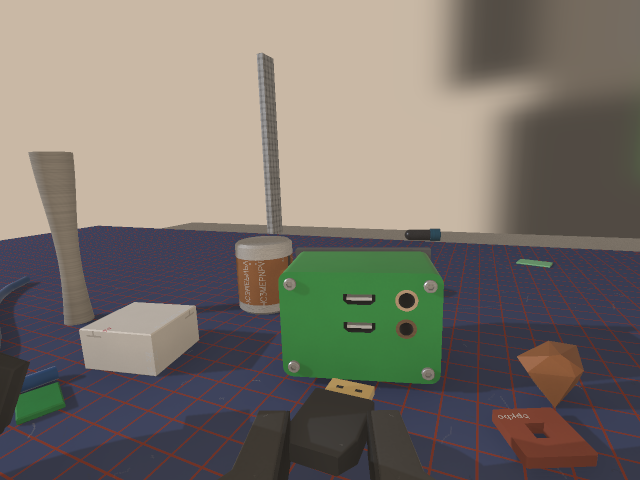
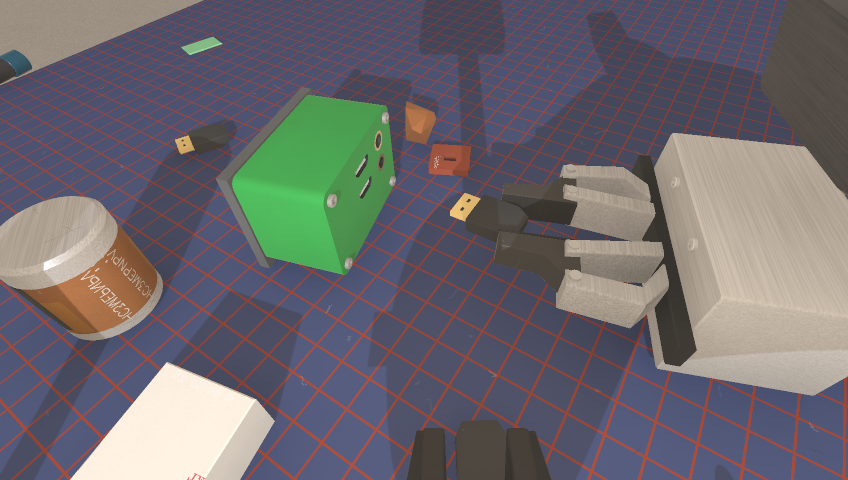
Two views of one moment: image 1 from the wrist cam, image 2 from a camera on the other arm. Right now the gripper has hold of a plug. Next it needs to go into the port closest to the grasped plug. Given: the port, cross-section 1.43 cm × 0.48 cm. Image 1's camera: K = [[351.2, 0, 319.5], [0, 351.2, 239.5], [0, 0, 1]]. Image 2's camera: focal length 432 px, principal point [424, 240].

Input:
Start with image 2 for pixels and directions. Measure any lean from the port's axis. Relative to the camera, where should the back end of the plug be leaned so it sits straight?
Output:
Away from the camera
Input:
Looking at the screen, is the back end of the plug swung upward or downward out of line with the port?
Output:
downward
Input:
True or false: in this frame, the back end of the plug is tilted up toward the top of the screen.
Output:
False
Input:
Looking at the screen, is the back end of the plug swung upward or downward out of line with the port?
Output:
downward
